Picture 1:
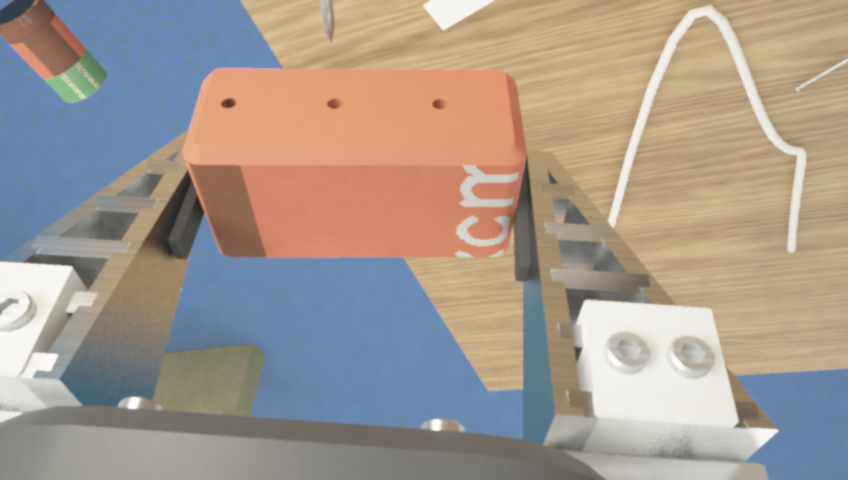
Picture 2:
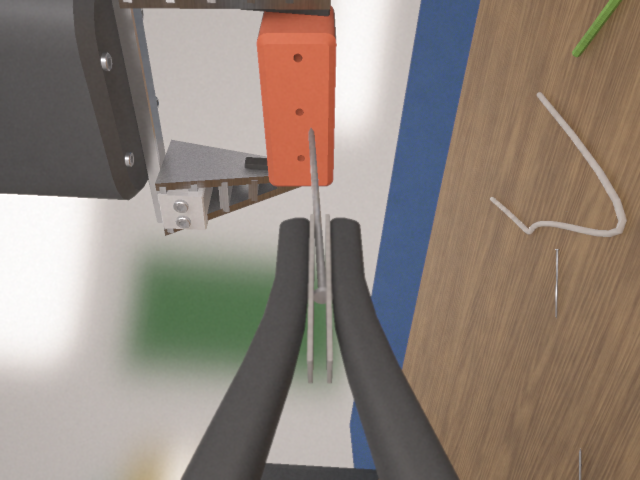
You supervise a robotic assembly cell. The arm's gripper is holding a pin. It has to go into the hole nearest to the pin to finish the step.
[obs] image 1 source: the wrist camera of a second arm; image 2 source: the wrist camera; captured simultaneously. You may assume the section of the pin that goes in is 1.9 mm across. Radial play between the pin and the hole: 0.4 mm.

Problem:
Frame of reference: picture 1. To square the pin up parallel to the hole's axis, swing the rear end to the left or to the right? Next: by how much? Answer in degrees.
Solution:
Left, 0.2°

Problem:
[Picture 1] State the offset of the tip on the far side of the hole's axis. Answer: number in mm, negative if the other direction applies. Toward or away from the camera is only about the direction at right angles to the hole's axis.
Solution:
3.7

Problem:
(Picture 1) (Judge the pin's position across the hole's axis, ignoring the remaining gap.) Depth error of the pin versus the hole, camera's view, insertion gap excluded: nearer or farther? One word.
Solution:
farther

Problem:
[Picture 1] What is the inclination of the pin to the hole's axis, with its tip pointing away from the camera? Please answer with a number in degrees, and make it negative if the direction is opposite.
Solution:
-2.9
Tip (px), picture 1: [330, 42]
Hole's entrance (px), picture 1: [334, 103]
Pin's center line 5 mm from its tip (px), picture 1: [327, 13]
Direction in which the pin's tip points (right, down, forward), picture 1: [-0.01, 0.65, 0.76]
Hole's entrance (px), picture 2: [299, 112]
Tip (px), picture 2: [311, 127]
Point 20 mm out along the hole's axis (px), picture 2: [297, 147]
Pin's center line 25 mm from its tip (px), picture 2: [314, 177]
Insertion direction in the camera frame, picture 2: [0.00, -0.70, 0.72]
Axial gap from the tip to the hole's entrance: 9.5 mm
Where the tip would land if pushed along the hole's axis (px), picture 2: [311, 112]
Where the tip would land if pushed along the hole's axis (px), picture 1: [336, 89]

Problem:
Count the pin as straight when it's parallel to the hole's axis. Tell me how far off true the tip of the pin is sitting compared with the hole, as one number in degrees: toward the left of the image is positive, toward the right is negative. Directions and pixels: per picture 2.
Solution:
2.9°

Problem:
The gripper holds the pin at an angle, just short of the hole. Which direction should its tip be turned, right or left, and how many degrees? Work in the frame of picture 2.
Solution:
Right, 2.9 degrees
